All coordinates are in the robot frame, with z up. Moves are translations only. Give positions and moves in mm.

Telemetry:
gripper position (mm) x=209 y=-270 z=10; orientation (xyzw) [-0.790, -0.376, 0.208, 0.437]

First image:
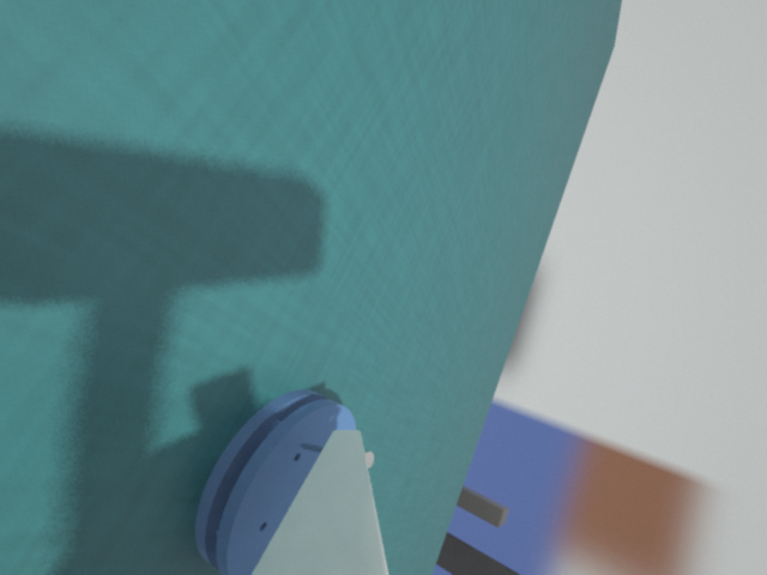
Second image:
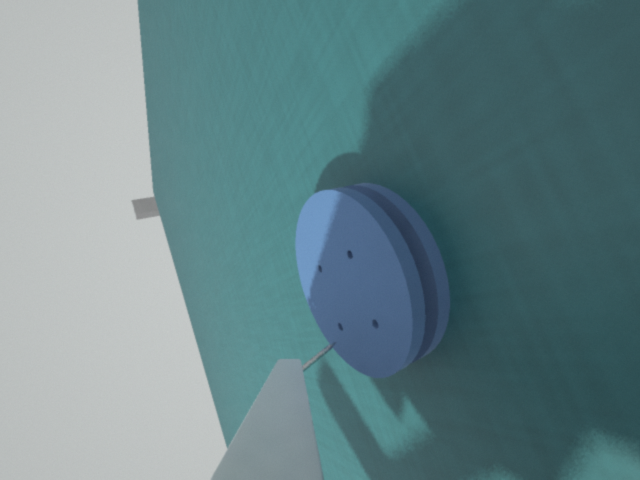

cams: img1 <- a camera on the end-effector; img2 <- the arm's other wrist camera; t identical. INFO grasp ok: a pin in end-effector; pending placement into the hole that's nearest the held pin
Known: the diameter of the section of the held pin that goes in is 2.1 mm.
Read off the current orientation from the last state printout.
[-0.790, -0.376, 0.208, 0.437]
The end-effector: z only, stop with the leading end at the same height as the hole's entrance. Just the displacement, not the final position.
x=0 y=0 z=-2
